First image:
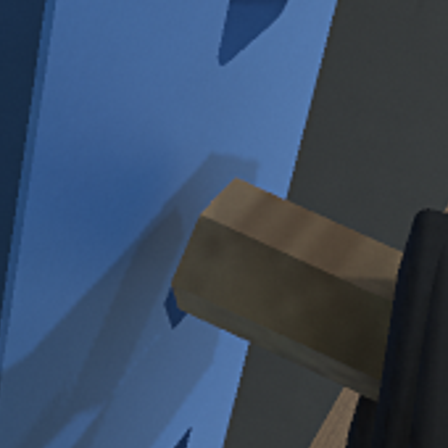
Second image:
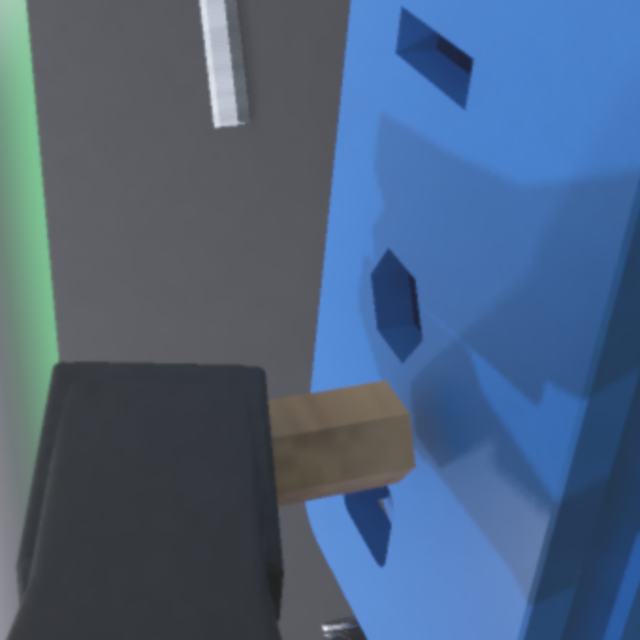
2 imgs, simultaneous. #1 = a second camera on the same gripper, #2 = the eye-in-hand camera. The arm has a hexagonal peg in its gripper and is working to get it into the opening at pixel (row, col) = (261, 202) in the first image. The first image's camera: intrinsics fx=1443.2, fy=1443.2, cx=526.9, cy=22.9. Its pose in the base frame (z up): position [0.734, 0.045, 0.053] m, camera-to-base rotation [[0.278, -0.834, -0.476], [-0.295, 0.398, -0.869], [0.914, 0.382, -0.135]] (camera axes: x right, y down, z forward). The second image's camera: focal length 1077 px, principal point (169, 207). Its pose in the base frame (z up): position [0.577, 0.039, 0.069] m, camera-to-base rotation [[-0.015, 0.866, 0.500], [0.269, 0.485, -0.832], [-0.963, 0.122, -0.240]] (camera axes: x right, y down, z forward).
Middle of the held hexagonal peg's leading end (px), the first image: (207, 243)
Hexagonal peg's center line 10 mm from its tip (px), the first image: (319, 294)
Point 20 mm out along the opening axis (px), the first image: (405, 354)
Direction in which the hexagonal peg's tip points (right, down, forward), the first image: [-0.91, -0.39, 0.13]
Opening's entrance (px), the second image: (395, 305)
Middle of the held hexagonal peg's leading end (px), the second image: (392, 431)
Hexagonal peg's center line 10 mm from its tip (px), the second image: (307, 447)
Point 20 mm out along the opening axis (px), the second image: (227, 332)
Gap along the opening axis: 3 mm
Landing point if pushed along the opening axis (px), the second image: (420, 426)
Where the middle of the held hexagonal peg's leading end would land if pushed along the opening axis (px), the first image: (169, 225)
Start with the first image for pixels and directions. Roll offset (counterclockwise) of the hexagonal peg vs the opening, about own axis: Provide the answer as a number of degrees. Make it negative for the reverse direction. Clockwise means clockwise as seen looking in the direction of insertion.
0.3
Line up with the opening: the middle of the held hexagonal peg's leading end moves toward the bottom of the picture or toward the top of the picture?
Down
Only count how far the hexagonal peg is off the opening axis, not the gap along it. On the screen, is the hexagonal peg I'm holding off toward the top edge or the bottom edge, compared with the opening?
top
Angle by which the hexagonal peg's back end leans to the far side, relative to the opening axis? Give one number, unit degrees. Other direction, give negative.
0.1
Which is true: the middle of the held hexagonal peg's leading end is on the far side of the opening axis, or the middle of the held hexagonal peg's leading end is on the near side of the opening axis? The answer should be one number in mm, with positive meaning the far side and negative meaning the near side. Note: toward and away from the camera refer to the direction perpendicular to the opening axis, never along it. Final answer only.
-13
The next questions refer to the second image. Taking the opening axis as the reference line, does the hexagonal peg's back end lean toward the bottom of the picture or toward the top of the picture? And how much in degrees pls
0.2 degrees up
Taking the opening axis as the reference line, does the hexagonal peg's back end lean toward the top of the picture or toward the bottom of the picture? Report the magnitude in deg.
0.2 degrees up
